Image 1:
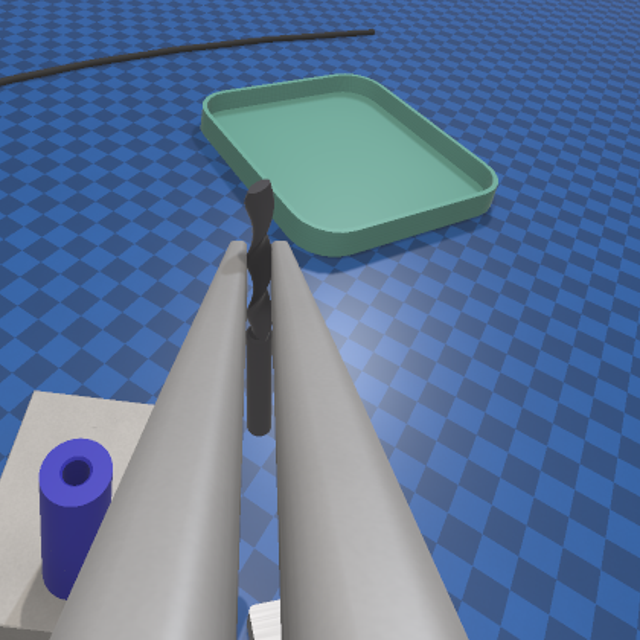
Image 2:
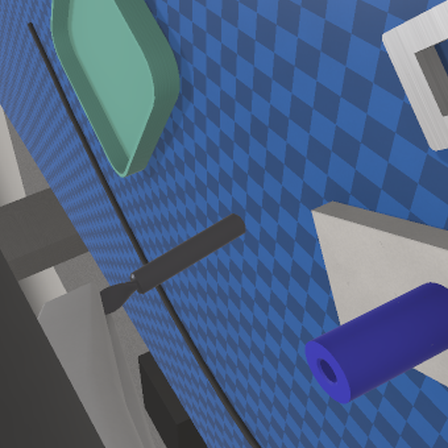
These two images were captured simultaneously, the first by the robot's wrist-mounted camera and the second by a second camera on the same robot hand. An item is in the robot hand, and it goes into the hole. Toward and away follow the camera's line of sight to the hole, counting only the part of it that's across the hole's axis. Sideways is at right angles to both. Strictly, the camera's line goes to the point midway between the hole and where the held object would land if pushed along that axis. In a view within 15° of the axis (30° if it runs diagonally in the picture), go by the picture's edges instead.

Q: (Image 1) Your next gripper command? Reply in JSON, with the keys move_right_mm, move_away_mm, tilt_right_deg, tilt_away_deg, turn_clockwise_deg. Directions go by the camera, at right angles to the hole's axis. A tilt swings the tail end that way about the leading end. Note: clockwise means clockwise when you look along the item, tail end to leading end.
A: {"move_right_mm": -43.0, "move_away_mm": -10.8, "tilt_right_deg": 7, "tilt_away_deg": 0, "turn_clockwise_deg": 0}
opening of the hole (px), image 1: (76, 471)
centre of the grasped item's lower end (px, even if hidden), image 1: (259, 426)
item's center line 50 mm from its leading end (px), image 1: (259, 276)
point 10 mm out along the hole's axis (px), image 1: (76, 444)
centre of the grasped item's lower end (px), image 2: (239, 222)
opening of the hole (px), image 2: (326, 371)
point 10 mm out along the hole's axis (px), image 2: (295, 388)
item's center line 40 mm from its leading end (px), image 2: (112, 298)
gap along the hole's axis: 6 mm
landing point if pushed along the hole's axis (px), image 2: (258, 214)
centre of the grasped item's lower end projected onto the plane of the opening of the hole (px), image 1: (256, 441)
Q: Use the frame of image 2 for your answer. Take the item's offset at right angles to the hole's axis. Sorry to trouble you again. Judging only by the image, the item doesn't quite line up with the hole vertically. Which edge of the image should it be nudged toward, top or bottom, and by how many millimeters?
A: Bottom, 43 mm
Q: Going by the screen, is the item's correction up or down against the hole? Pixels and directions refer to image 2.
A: The correction is down on the screen.
